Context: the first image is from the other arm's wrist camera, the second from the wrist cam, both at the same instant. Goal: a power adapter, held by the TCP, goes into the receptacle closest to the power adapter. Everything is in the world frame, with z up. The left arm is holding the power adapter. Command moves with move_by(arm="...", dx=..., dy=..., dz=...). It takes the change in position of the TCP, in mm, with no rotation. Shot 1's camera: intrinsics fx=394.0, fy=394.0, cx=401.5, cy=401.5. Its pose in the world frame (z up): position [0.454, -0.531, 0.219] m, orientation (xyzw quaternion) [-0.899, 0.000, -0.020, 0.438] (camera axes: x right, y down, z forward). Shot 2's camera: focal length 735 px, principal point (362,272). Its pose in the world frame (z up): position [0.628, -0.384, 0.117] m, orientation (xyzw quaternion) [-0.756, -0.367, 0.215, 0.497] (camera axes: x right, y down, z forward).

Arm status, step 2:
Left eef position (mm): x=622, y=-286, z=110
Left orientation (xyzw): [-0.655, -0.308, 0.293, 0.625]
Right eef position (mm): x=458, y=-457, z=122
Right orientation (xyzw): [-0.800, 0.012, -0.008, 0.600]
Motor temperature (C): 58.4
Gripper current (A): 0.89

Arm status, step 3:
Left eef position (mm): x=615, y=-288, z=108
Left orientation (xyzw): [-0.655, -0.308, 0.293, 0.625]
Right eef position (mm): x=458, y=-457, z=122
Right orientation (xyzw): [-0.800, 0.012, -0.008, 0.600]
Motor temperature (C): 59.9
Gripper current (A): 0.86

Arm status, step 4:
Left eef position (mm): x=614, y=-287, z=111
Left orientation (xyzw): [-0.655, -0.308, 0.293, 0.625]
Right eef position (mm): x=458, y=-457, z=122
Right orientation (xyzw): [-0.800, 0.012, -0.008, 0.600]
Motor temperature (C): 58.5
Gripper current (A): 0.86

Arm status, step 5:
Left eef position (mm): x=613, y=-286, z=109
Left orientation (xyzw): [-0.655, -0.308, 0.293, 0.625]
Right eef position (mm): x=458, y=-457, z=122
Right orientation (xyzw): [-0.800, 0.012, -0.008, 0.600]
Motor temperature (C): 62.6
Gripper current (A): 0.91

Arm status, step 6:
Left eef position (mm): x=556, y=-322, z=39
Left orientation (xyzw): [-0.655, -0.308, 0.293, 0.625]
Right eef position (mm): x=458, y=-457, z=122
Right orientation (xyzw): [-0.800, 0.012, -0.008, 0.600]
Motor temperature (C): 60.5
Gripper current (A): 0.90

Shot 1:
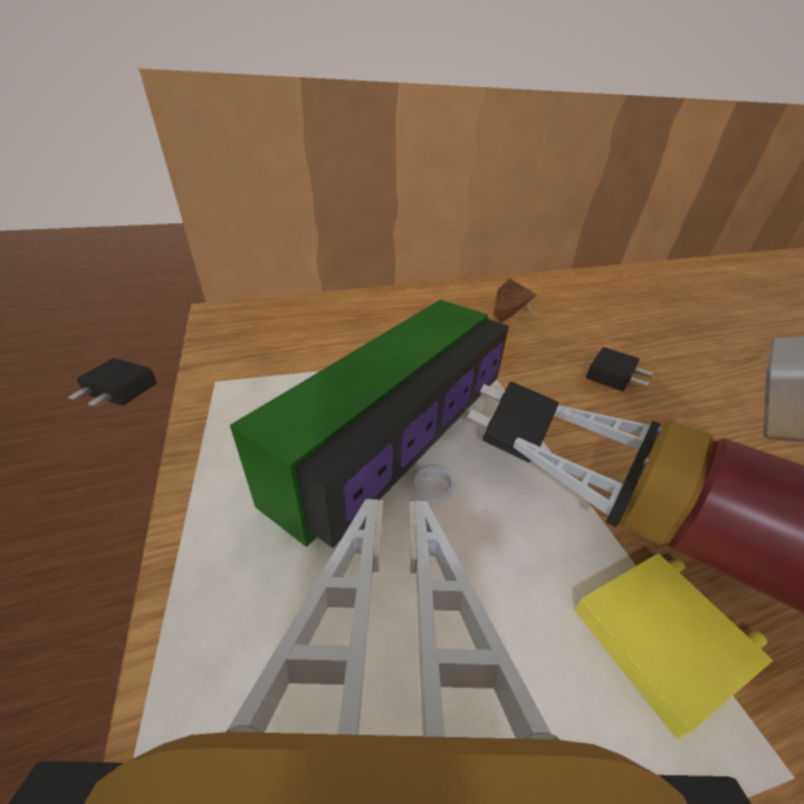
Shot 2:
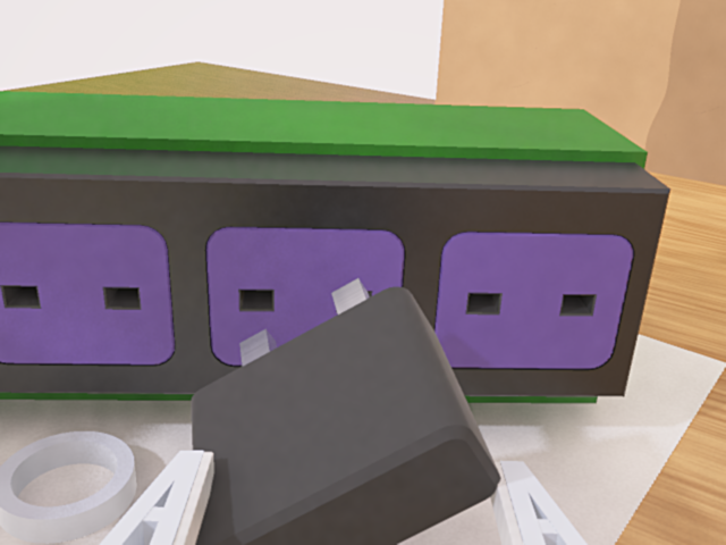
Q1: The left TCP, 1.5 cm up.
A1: move_by(arm="left", dx=0, dy=0, dz=15)
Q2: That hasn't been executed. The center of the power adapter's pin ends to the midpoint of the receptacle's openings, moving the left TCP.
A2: move_by(arm="left", dx=-10, dy=8, dz=-3)
